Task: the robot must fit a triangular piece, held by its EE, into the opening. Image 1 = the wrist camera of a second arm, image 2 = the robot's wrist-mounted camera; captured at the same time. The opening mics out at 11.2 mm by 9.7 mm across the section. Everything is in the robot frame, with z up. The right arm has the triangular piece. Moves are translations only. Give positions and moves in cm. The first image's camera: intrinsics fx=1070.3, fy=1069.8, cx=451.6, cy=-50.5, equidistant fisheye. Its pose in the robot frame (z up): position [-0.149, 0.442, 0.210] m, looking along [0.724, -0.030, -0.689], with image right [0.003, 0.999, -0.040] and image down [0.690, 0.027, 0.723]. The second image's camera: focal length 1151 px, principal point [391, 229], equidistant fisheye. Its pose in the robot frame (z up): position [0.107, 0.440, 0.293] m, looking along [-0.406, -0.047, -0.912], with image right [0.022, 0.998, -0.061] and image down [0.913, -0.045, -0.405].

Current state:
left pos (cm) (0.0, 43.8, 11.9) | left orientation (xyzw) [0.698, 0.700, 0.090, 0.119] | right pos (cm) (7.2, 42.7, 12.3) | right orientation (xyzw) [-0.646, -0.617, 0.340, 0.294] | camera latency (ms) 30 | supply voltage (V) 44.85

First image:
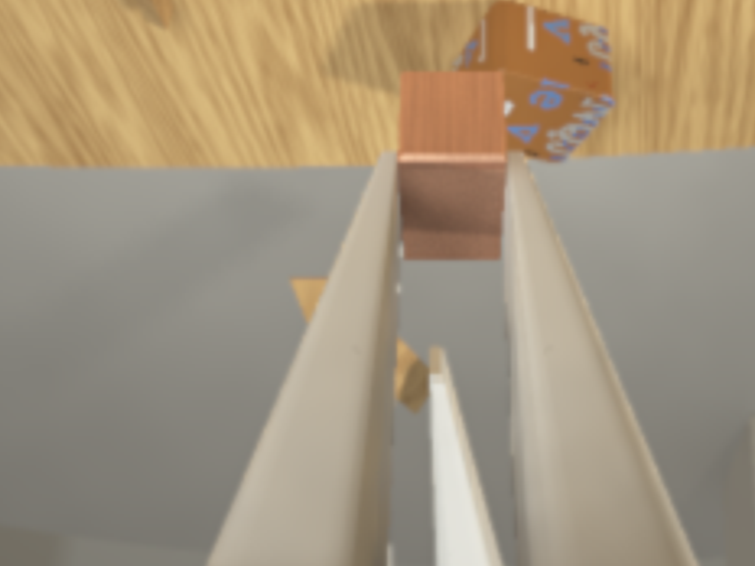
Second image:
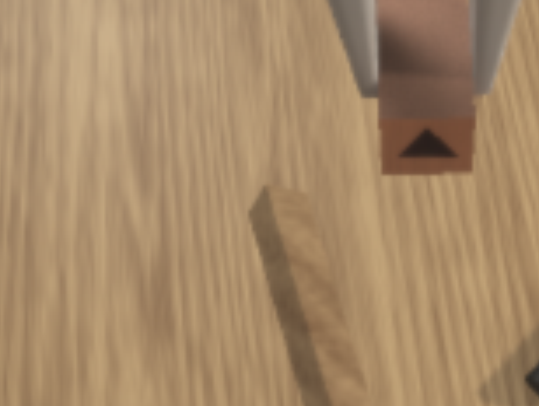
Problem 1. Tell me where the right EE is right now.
(7.2, 42.7, 12.3)
